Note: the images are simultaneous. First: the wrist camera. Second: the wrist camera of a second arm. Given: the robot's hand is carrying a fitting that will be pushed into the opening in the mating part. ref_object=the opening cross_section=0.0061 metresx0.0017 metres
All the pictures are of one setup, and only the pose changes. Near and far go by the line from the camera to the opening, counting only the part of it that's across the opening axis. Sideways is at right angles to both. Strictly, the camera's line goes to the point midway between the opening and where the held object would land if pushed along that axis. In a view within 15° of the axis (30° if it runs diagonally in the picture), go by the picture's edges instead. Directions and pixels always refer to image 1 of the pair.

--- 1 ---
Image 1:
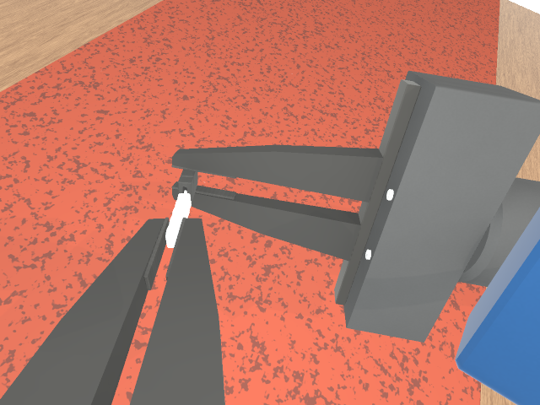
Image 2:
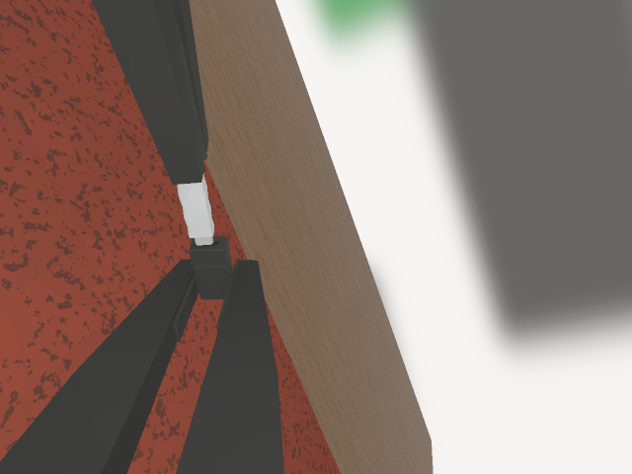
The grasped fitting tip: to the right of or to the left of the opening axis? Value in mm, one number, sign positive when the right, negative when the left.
0.9

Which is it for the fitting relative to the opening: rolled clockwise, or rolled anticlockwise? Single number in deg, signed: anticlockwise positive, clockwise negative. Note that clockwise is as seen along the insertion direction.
4

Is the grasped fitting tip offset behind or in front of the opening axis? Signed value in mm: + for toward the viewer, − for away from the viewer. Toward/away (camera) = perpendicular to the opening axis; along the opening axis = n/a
-0.8

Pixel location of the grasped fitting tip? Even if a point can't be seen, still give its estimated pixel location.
(186, 194)

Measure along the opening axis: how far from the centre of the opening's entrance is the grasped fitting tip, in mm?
0.2 mm

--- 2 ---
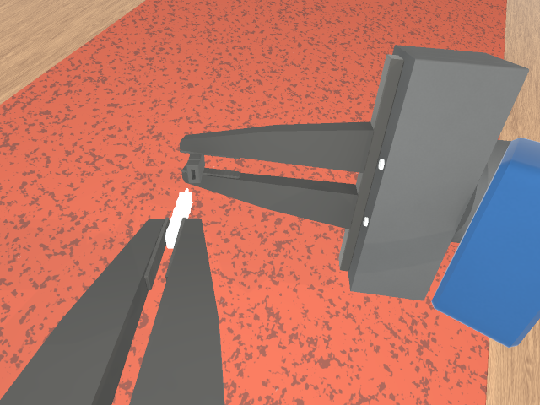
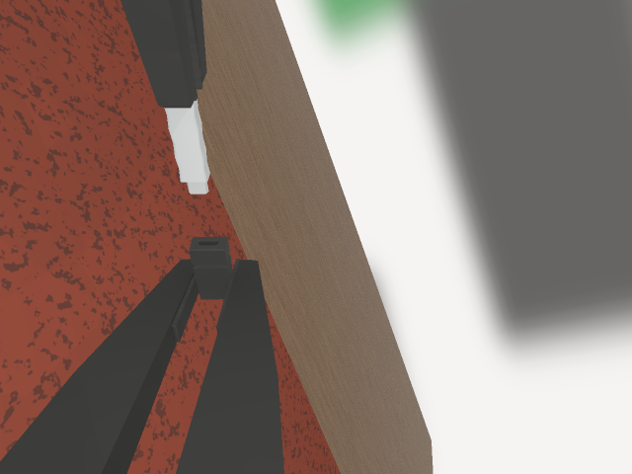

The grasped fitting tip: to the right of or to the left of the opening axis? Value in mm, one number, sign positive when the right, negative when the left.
0.0

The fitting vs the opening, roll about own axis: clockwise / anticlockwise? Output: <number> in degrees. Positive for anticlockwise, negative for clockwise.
0

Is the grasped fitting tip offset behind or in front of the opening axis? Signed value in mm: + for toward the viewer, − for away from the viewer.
0.0

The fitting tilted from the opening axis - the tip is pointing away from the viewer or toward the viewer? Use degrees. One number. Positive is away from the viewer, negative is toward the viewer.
0

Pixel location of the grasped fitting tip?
(187, 192)

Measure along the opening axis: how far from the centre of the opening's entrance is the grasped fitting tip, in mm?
18.2 mm
